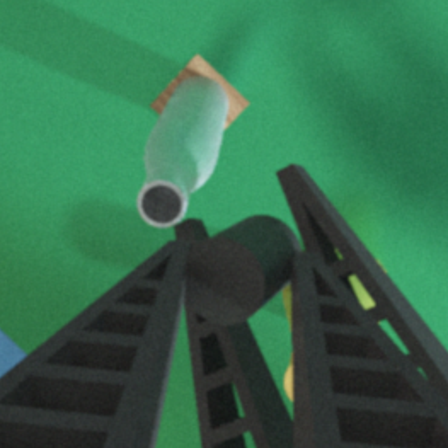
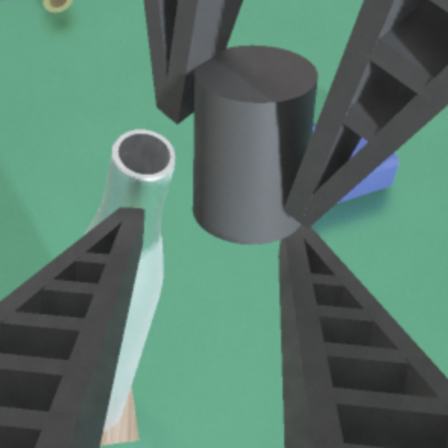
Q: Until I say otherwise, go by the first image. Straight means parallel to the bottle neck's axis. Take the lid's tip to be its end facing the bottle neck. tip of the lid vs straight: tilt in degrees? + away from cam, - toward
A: +5.1°

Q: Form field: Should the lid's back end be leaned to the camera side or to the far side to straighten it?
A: The back end should be leaned 5.1° to the far side.

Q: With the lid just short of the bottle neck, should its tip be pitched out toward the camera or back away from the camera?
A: Out toward the camera

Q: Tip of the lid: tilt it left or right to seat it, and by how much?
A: Left by 19.8°

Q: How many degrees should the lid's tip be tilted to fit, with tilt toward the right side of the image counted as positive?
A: -19.8°

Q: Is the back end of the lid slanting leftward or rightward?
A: It slants leftward.

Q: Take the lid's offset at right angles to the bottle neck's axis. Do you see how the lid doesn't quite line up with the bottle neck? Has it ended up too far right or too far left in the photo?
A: It's ended up too far right.

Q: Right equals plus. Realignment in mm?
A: -23.2 mm

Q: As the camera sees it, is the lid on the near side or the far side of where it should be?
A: the far side

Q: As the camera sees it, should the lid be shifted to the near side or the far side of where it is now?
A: the near side
